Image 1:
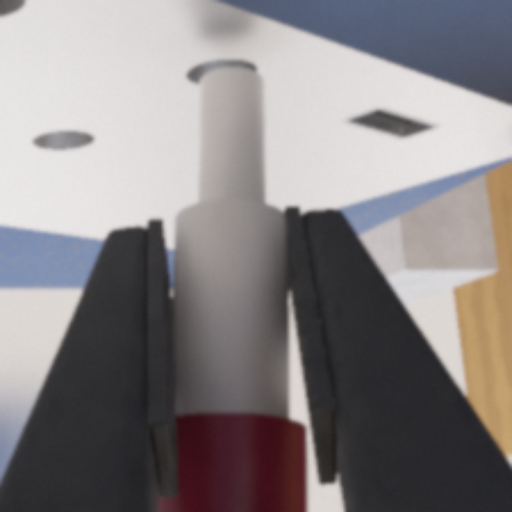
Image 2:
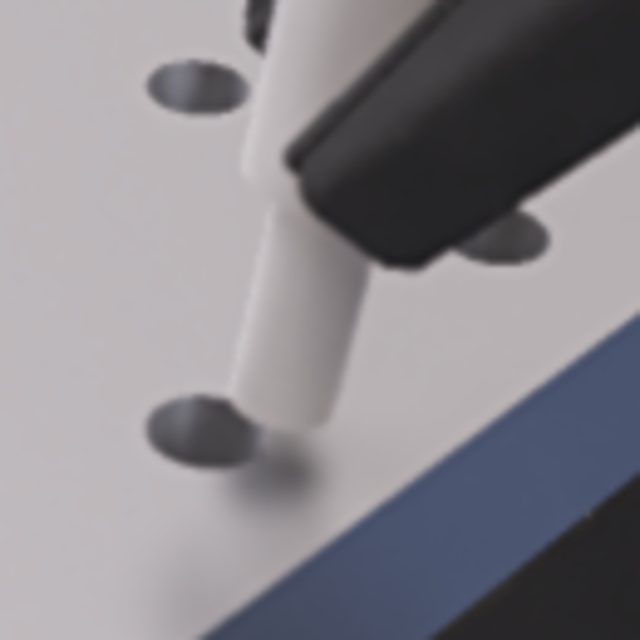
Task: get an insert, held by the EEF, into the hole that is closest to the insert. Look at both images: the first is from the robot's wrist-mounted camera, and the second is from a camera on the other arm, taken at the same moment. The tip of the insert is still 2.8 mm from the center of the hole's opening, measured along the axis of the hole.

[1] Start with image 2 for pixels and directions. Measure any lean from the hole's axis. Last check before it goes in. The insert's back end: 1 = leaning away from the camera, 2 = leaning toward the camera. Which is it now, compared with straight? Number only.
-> 1
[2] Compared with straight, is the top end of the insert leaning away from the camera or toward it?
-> Away
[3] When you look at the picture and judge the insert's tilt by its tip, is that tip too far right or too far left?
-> The tip is too far left.
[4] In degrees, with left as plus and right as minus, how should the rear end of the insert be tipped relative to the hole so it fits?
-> +5°
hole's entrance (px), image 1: (221, 72)
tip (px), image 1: (232, 81)
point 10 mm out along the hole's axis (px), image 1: (229, 162)
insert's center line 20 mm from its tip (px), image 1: (231, 267)
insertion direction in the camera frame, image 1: [-0.08, -0.97, 0.22]
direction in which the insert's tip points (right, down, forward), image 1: [0.02, -0.95, 0.32]
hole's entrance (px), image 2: (205, 431)
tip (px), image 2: (282, 403)
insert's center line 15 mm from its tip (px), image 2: (336, 183)
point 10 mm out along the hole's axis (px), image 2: (220, 299)
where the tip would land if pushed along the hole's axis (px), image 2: (277, 438)
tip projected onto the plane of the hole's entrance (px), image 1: (230, 56)
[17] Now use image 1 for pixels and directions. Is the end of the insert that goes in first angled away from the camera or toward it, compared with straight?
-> away
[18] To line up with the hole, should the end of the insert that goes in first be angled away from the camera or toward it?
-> toward
